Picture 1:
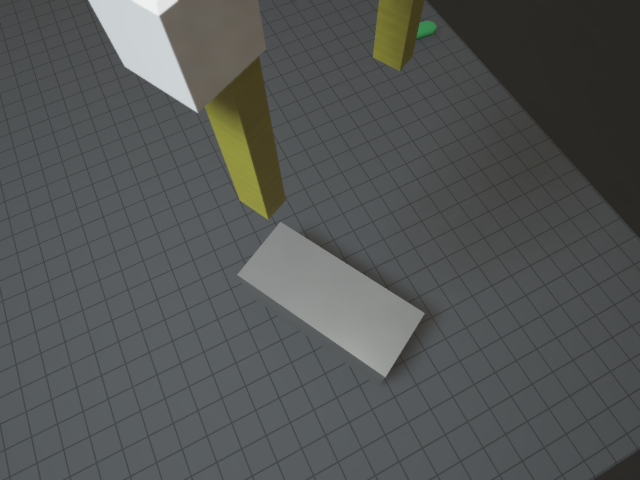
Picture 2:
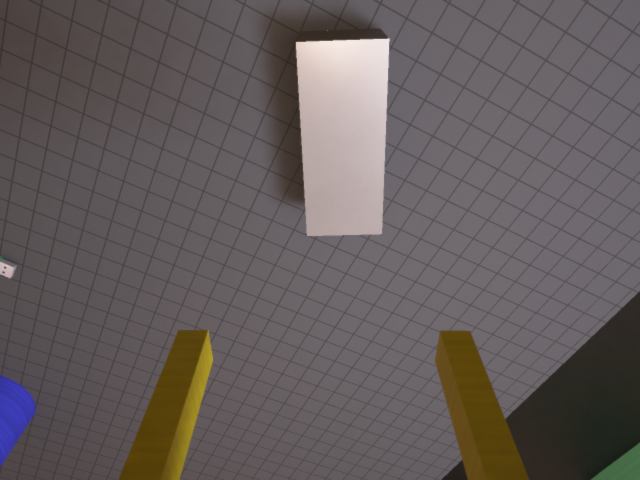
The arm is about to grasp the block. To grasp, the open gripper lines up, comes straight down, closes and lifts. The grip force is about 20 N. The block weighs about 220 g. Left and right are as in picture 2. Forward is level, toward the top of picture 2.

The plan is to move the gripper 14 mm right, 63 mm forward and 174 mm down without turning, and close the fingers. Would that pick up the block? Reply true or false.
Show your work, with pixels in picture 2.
Open fingertips: [288, 36] and [410, 36]
Their height above the table: 25 mm
Way in: clear.
The fingers overlap it by 20 mm from their tips.
Width at the pads: 47 mm
Once gripped, the pads press on it head-on.
Weight: about 220 g
Center of mass: [342, 136], 56 mm horizontally from the middle of where it's gripped
The pads can hold that.
Answer: true

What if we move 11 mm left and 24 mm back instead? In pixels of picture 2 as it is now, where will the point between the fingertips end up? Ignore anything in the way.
[289, 399]

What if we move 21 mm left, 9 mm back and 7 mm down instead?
[257, 348]

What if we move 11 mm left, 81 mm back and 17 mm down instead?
[296, 459]

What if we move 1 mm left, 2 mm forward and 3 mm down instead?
[320, 332]
